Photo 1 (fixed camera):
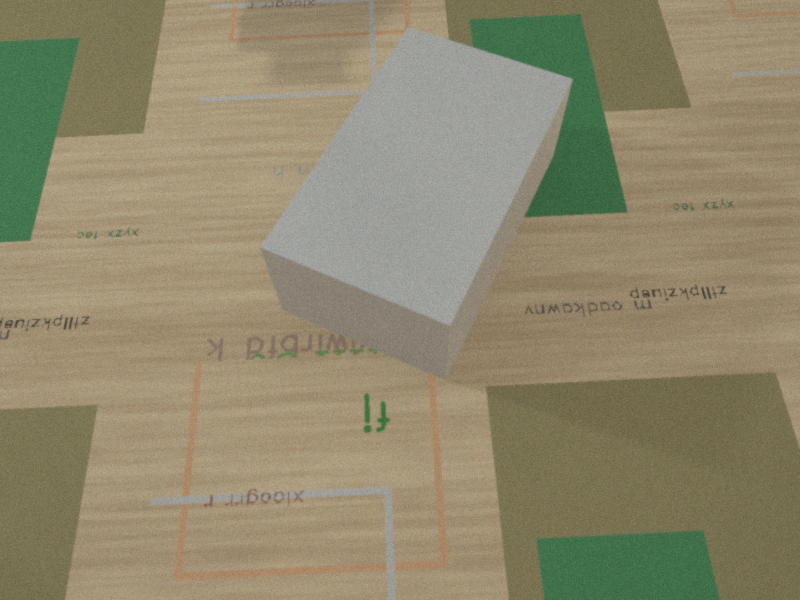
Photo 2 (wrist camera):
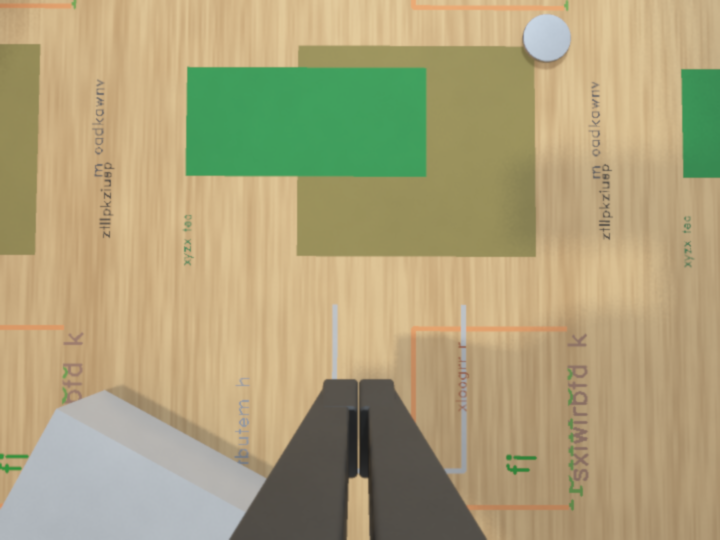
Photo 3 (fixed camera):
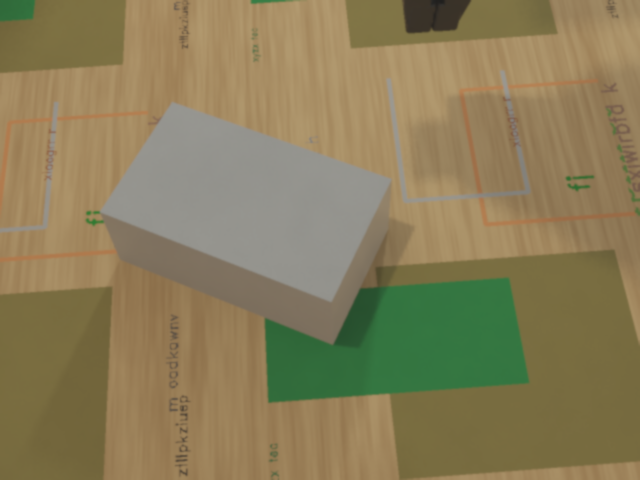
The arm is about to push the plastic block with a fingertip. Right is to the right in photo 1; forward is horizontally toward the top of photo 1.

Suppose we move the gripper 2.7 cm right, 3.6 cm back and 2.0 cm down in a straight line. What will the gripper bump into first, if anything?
Nothing
